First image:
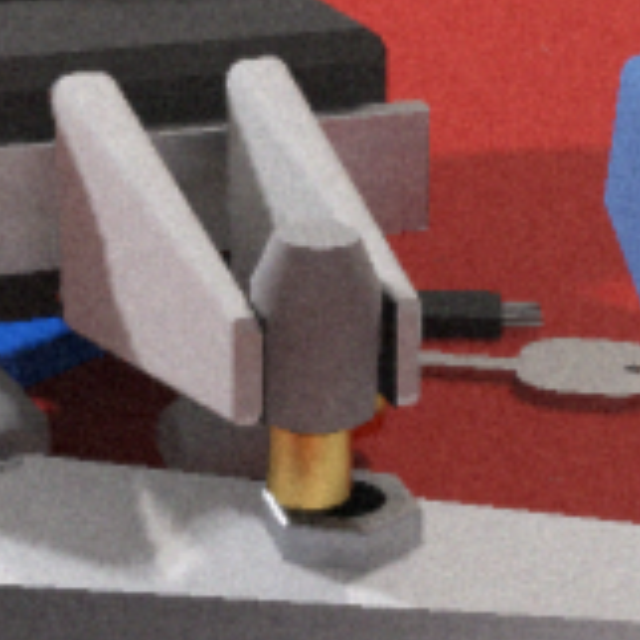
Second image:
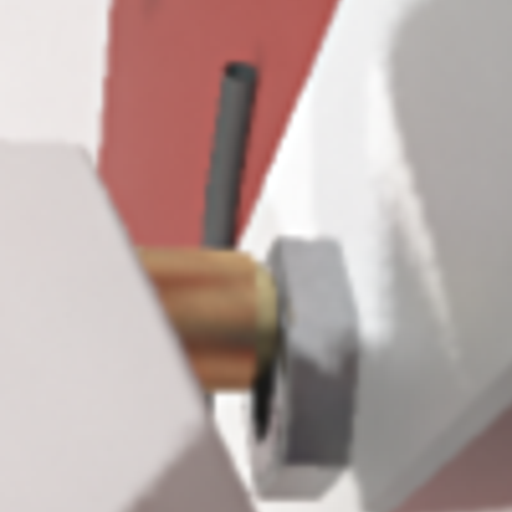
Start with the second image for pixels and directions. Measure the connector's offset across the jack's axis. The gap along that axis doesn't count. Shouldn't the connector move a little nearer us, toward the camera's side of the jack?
No

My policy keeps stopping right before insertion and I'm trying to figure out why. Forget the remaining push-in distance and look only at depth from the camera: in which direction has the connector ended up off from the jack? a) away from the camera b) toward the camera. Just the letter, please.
b

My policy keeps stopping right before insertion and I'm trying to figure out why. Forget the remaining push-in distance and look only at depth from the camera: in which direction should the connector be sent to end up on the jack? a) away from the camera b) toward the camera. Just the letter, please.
a

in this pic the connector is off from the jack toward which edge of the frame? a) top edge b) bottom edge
a

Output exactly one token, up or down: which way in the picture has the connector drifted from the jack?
up

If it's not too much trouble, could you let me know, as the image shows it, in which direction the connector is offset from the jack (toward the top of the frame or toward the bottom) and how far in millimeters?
Toward the top of the frame, 3.8 mm
